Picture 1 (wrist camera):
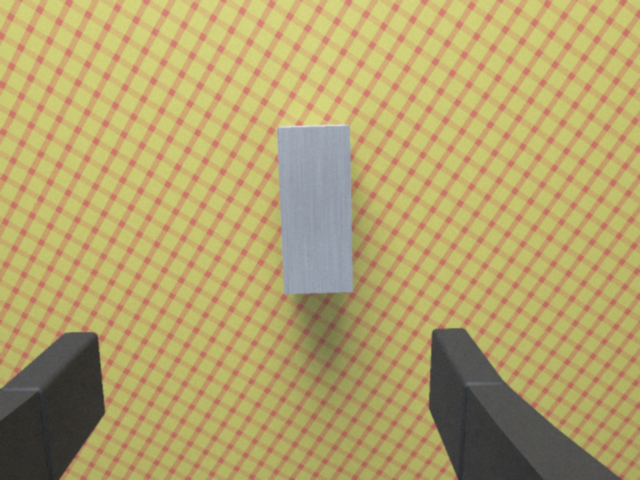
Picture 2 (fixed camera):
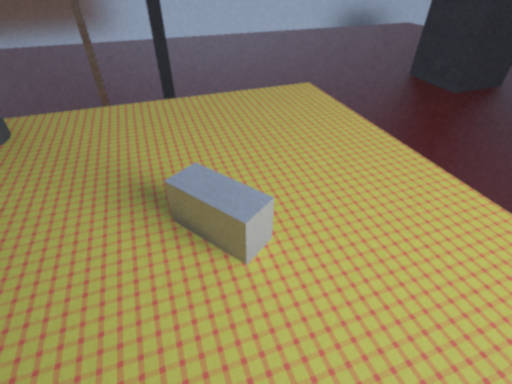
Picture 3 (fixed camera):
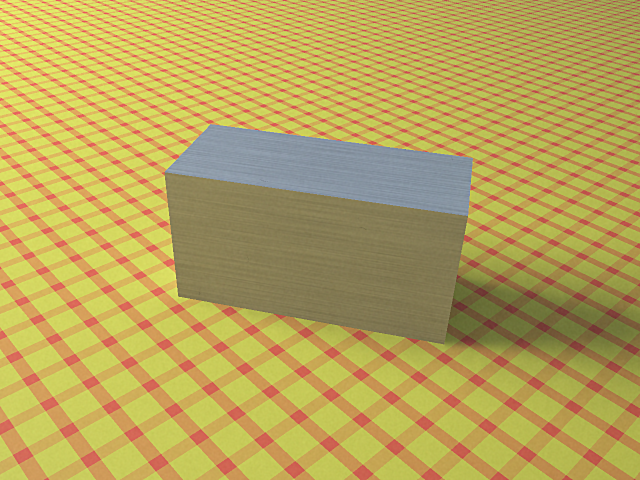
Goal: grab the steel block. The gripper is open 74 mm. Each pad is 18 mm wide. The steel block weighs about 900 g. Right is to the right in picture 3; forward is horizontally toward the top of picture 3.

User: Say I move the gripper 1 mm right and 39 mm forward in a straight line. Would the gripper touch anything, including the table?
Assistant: No.
